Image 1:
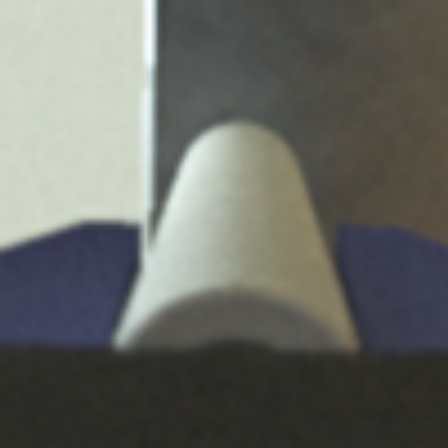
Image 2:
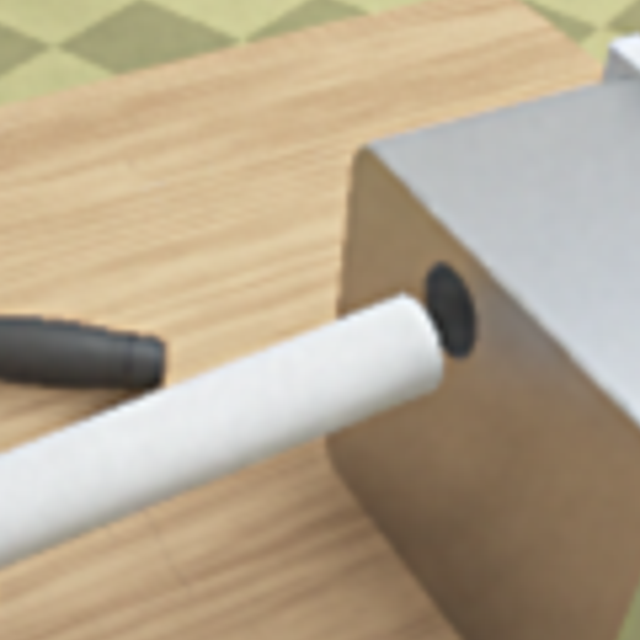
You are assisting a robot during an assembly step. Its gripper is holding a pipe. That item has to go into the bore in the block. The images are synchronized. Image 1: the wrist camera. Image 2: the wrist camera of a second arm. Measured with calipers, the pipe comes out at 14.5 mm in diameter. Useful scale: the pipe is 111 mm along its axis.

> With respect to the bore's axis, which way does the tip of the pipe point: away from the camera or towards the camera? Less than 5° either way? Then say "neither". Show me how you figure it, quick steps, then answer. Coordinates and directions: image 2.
If it were straight, the pipe would be seen about 62° from end-on
It's seen about 65° from end-on
Its back end leans 65 - 62 = 3° away from the camera, so its tip points towards the camera
Answer: neither
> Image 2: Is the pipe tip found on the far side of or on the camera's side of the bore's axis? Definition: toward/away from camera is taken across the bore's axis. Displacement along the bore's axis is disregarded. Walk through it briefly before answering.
Tip at [415, 344], bore at [449, 311]
Gap along the axis ≈ 8.7 mm
Pushed straight in, it lands at [464, 328]
Its miss has a component of 10.4 px towards the camera
Scale that way ≈ 3.33 px/mm
Offset = 10.4 / 3.33 = 3.1 mm
Answer: Camera's side
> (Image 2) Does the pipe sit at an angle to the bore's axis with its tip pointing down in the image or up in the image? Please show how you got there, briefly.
Tip at [415, 344]
50 mm back along its center line: [112, 467]
If it were straight, that would be at [107, 442]
The difference has a component of 25.9 px down in the image
At about 7.26 px/mm, that's 25.9 / 7.26 = 3.6 mm
Its back end leans asin(3.6 / 50) = 4° that way, so its tip points up in the image
Answer: Up
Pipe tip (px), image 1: [240, 182]
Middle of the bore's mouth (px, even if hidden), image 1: [246, 208]
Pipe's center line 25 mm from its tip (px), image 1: [239, 209]
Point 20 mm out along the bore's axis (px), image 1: [230, 232]
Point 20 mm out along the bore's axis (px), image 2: [336, 347]
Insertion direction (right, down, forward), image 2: [0.89, -0.34, 0.31]
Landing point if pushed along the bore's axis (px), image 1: [246, 174]
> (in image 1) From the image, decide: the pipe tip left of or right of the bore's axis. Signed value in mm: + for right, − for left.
0.1
